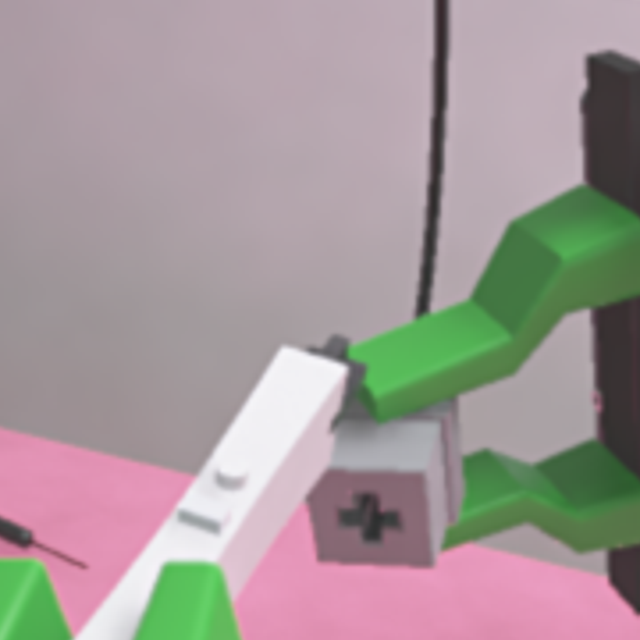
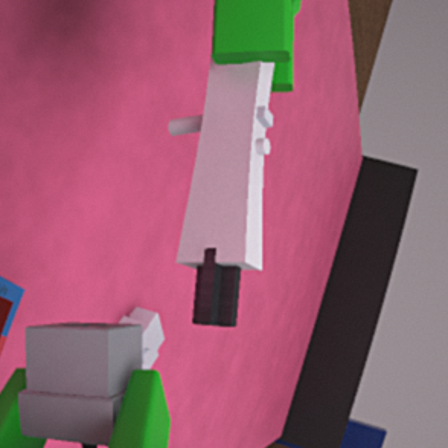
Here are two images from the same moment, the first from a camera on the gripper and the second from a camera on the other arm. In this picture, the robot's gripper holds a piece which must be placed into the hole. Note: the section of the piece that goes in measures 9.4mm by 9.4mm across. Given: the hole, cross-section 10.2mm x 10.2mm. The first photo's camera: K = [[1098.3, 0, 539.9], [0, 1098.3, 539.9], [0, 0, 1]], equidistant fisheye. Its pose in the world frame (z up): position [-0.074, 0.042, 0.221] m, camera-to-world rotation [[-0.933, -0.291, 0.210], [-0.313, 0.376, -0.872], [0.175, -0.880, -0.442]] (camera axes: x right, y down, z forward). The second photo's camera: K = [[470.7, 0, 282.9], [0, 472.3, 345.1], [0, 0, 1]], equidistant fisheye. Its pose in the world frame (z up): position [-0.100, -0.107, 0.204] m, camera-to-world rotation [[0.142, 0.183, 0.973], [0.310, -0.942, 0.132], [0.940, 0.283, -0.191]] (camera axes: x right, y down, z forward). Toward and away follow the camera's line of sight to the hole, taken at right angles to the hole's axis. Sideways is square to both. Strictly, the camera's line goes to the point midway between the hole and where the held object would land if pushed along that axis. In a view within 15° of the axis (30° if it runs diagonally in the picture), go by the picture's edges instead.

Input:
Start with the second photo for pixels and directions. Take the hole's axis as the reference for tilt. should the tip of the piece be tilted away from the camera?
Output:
yes

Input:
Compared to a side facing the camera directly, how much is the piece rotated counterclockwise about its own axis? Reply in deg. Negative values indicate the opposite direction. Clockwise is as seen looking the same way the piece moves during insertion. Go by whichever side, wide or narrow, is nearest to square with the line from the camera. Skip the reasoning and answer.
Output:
-27

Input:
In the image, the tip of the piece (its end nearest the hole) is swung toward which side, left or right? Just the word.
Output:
left

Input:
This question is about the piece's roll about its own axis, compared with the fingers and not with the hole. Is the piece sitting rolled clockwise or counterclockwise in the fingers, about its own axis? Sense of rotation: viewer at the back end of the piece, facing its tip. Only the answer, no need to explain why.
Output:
clockwise

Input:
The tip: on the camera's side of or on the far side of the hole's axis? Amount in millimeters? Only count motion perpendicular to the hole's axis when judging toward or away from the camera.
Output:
8.5 mm to the camera's side

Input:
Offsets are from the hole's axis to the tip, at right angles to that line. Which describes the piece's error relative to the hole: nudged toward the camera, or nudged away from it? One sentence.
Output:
It's nudged toward the camera.

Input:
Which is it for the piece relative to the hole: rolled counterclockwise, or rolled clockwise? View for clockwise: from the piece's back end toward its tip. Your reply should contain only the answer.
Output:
clockwise
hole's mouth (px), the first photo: (368, 520)
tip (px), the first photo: (337, 362)
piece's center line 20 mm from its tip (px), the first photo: (287, 433)
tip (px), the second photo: (214, 325)
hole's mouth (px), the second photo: (86, 324)
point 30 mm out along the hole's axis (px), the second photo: (91, 193)
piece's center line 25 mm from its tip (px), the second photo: (224, 212)
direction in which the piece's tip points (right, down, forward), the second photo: [-0.08, 1.00, 0.00]
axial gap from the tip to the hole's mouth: 0.6 mm
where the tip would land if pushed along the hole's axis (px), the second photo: (213, 328)
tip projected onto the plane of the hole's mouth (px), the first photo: (338, 360)

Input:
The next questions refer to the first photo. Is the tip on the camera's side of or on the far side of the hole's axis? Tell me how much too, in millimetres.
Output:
26.6 mm to the camera's side
